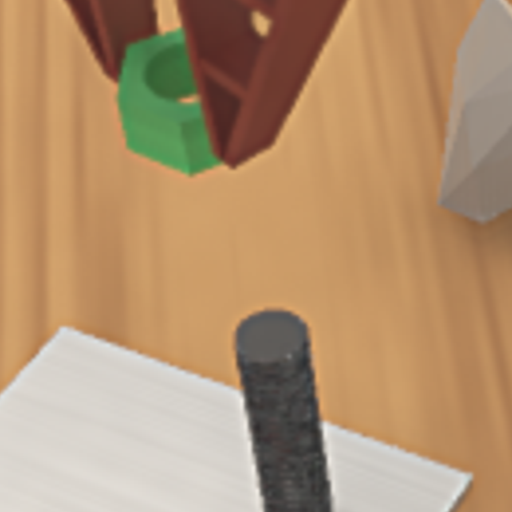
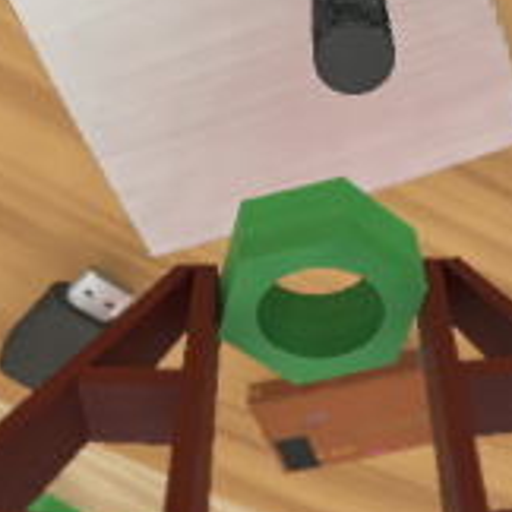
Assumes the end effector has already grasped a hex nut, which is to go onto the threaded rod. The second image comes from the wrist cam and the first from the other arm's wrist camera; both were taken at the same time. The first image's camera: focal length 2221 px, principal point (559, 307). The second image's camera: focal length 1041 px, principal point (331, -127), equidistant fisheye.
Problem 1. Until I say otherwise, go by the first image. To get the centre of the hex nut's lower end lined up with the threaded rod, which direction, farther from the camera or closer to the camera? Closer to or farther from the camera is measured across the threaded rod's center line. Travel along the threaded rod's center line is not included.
closer

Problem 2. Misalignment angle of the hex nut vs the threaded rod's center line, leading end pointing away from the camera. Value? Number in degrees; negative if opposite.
1.7

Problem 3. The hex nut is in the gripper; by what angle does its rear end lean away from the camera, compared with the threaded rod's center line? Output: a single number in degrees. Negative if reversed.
-1.7

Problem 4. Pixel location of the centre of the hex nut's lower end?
(201, 125)

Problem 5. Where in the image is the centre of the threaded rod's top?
(270, 333)

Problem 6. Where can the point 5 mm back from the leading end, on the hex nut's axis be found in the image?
(193, 85)

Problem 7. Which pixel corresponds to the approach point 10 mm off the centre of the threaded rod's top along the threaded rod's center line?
(259, 262)

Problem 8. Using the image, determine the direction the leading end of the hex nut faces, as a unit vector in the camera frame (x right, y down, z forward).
[0.03, 0.69, 0.72]

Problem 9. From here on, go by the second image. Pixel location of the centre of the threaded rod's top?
(354, 61)

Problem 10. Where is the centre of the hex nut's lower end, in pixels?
(316, 251)

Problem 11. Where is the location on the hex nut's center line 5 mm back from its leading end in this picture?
(319, 297)

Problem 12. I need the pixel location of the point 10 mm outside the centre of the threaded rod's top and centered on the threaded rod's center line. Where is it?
(360, 117)

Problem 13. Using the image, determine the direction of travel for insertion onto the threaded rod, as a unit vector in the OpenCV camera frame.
[-0.03, -0.32, 0.95]

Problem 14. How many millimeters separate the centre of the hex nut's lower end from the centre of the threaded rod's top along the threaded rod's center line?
26 mm

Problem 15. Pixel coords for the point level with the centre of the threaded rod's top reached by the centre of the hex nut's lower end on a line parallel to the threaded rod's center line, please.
(311, 76)

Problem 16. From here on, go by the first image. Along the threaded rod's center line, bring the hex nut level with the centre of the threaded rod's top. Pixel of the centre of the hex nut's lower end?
(234, 321)

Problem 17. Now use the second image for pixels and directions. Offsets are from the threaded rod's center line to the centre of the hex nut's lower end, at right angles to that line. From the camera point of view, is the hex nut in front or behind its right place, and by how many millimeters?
Behind, 1 mm
